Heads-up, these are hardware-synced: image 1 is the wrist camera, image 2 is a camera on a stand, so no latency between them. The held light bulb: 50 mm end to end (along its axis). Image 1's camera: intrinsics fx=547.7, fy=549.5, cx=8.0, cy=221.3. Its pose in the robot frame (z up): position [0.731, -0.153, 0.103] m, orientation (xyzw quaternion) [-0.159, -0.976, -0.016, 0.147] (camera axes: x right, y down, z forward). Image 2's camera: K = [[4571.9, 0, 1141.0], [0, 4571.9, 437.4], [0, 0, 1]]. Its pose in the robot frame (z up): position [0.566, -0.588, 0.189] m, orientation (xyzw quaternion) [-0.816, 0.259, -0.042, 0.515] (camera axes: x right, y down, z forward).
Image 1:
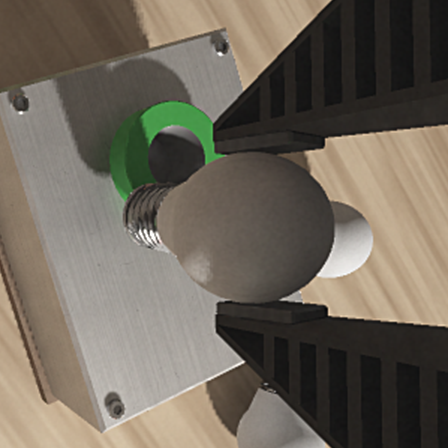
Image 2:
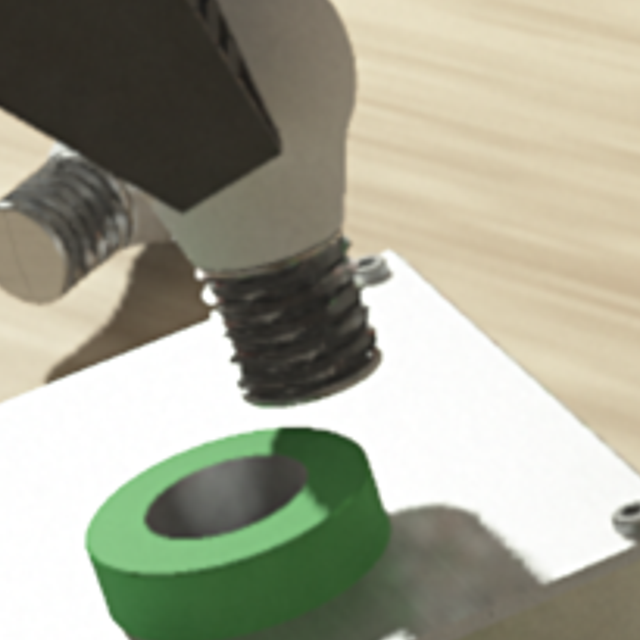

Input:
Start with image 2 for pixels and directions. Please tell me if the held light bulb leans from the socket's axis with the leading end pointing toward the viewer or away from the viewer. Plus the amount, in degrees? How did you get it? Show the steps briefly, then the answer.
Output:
Leading end at (313, 380)
20 mm back along its center line: (260, 213)
If it were straight, that would be at (261, 219)
The difference has a component of 6.7 px away from the viewer
At about 3.52 px/mm, that's 6.7 / 3.52 = 1.9 mm
Its back end leans asin(1.9 / 20) = 5° that way, so its leading end points toward the viewer
So: toward, 5°
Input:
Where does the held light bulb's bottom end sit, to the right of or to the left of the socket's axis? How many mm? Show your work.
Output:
Leading end at (313, 380), socket at (225, 496)
Gap along the axis ≈ 3.7 mm
Pushed straight in, it lands at (323, 409)
Its miss has a component of 120.0 px to the right
Scale that way ≈ 9.35 px/mm
Offset = 120.0 / 9.35 = 12.8 mm
So: right, 12.8 mm
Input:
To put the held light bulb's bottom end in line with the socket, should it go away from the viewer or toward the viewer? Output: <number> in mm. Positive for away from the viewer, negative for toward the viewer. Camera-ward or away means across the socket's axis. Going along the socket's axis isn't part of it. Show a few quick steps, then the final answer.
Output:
Image 2: leading end at (313, 380), socket at (225, 496)
Image 1: leading end at (149, 215), socket at (177, 158)
Let g be the gap along the axis, d the offset away from image 2's camera, and s the offset to the right in image 2
s ≈ 12.8 mm
In image 2 it looks 9.1 mm out along the axis: 0.9 g + 0.43 d - 0.01 s = 9.1
In image 1 it looks 12.7 mm across the axis (down is positive): 1.0 d - 0.08 s = 12.7
Solving: g = 3.7 mm, d = 13.7 mm
So: -13.7
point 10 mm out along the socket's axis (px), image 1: (200, 153)
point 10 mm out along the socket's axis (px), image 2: (198, 416)
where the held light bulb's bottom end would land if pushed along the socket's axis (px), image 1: (142, 215)
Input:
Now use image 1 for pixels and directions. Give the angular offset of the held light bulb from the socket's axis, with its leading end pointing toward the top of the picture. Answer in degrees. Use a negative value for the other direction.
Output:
5
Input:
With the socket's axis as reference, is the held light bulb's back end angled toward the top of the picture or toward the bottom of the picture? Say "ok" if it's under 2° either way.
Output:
down
